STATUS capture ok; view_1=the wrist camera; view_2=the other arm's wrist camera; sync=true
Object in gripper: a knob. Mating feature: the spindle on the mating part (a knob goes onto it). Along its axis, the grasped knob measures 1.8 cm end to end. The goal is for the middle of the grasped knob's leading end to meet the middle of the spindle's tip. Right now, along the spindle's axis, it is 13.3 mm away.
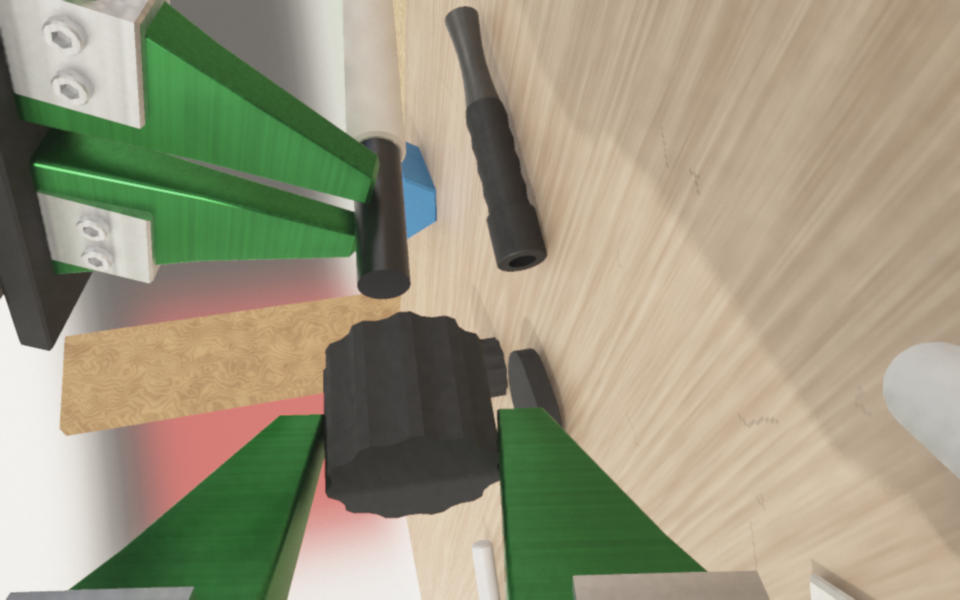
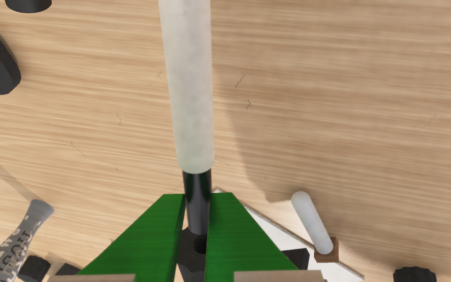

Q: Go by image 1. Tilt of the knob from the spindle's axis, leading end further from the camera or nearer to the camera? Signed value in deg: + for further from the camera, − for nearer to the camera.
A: 6.8
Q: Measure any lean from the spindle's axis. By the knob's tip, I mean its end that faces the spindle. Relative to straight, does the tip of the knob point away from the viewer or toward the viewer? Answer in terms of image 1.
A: away
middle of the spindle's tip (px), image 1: [384, 284]
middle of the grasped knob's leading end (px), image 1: [403, 361]
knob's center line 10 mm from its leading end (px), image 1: [410, 423]
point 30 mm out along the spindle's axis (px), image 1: [395, 477]
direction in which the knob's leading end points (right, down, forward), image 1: [-0.15, -0.77, 0.62]
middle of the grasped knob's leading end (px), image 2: [205, 243]
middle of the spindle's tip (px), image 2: [200, 224]
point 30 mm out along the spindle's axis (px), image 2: [204, 274]
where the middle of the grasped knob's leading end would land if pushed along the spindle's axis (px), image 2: [203, 218]
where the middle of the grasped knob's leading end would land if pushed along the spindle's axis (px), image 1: [398, 282]
